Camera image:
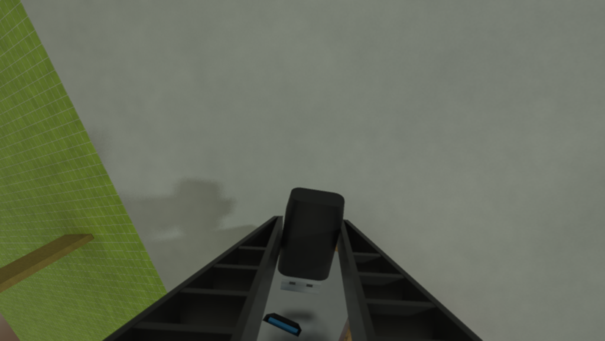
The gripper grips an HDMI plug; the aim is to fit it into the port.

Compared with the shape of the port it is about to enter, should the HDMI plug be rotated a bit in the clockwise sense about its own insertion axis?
Yes

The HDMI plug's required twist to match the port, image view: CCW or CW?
CW

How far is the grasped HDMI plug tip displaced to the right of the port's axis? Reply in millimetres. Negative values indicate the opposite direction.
+5.4

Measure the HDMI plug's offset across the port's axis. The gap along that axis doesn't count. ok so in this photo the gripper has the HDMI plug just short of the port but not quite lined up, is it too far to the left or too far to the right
too far to the right

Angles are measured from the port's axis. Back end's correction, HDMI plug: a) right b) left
b

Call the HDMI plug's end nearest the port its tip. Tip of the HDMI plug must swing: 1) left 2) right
2

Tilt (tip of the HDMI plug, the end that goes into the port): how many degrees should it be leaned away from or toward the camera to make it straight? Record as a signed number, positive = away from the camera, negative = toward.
-2°

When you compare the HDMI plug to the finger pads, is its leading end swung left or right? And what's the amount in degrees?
left, 7 degrees

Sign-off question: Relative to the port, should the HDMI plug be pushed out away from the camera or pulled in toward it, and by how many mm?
In toward the camera, 9.2 mm

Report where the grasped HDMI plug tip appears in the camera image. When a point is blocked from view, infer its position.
x=299, y=287

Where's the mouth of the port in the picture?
x=283, y=323

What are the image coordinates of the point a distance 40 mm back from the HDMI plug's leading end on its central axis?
x=317, y=197

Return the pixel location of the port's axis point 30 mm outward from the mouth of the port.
x=285, y=257

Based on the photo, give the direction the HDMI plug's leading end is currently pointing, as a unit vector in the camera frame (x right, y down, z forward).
[-0.15, 0.87, 0.48]

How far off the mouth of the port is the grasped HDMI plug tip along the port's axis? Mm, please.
7.6 mm

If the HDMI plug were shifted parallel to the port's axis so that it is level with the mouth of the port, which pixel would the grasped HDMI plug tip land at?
x=298, y=302
